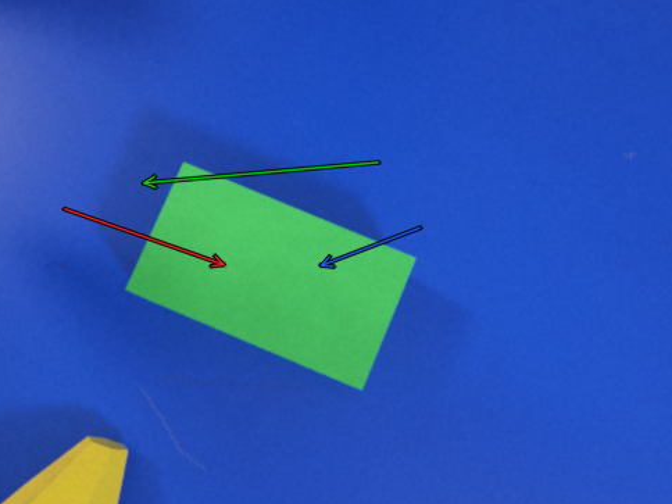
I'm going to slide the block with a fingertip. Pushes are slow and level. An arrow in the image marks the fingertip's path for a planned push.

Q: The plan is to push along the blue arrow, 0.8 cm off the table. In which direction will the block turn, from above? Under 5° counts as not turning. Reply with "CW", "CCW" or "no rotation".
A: CW
